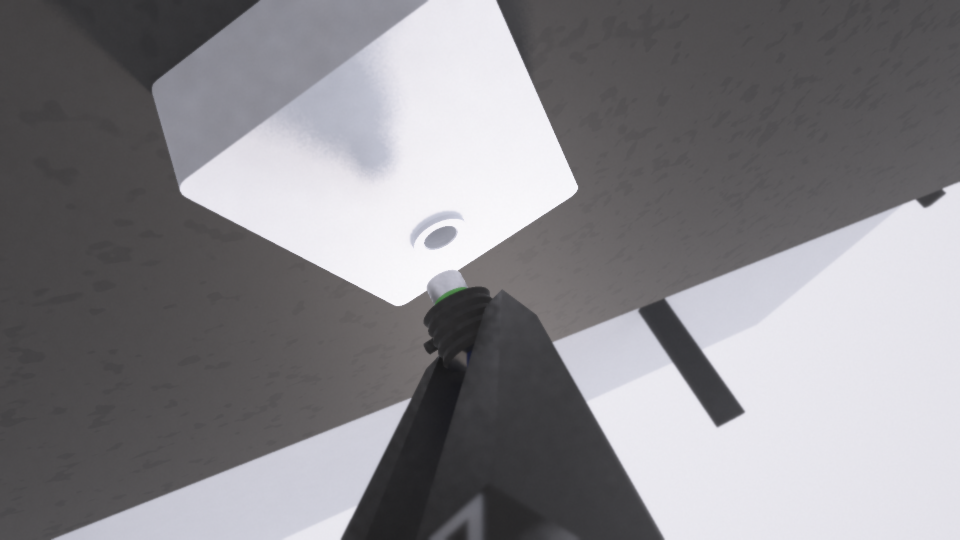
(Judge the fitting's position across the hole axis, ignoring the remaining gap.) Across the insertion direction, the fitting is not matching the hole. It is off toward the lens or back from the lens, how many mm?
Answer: Toward the lens, 8.1 mm.
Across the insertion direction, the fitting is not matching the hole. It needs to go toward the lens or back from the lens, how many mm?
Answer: Back from the lens, 8.1 mm.
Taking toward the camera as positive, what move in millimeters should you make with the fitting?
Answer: -8.1 mm
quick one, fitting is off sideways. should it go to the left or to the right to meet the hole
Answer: to the right
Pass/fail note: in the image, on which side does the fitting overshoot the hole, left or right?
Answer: Left
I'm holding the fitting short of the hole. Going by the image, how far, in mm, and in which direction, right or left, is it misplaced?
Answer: 4.3 mm, left
